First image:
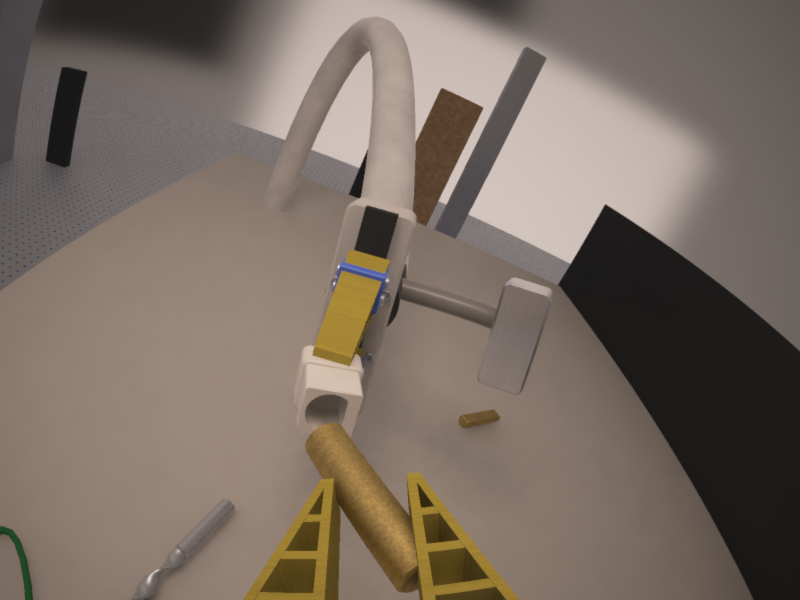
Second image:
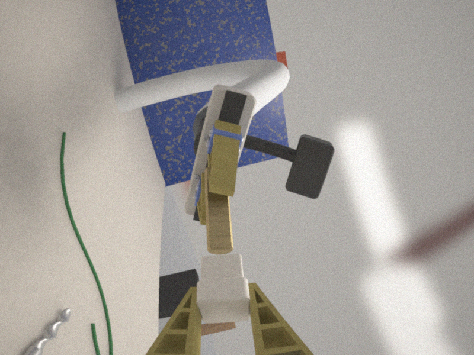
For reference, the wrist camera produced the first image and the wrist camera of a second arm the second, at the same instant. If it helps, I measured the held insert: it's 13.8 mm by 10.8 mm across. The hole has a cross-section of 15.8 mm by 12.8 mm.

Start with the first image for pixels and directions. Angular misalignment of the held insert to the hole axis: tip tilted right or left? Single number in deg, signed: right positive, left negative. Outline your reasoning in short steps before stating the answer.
Tip at [325, 439]
30 mm back along its center line: [375, 511]
If it were straight, that would be at [330, 514]
The difference has a component of 45.9 px right
At about 4.01 px/mm, that's 45.9 / 4.01 = 11.4 mm
Its rear end leans asin(11.4 / 30) = 22° that way, so its tip points left
Answer: -22
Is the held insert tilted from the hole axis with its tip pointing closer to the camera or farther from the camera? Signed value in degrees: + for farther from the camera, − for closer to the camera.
-6
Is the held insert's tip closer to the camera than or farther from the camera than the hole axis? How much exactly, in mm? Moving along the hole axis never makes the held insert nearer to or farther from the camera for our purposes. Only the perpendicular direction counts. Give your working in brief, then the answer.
The first image: tip at [325, 439], hole at [329, 414]
The second image: tip at [220, 251], hole at [222, 266]
Let g be the gap along the axis, d the offset away from the first image's camera, and s the offset to the right in the first image
s ≈ -1.6 mm
In the first image it looks 7.3 mm out along the axis: 0.59 g + 0.81 d + 0.01 s = 7.3
In the second image it looks -0.8 mm across the axis (right is positive): -0.98 d + 0.18 s = -0.8
Solving: g = 11.7 mm, d = 0.5 mm
Answer: 0.5 mm farther
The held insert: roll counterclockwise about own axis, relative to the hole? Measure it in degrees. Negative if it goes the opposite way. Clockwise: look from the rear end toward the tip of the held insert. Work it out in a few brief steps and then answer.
Across its tip, its midline runs from [311, 442] to [339, 435]
Matched to the hole, that would run from [311, 441] to [339, 437]
So it's rolled about 8° counterclockwise
Answer: 8
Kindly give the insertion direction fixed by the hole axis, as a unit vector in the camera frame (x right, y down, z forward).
[-0.17, -0.39, 0.91]
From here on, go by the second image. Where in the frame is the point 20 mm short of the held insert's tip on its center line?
[218, 217]
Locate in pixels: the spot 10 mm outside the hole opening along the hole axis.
[221, 251]
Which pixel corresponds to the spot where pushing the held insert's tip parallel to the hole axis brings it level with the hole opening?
[221, 268]
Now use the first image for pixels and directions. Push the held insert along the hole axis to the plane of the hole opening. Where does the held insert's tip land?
[324, 416]
